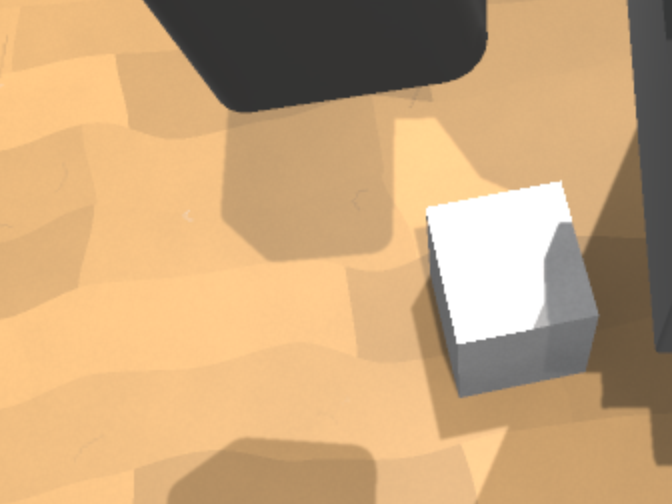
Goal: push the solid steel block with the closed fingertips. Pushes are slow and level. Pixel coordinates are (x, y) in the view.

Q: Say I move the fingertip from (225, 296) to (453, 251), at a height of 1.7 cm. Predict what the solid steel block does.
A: It slides, and turns clockwise by about 10° (seen from above).
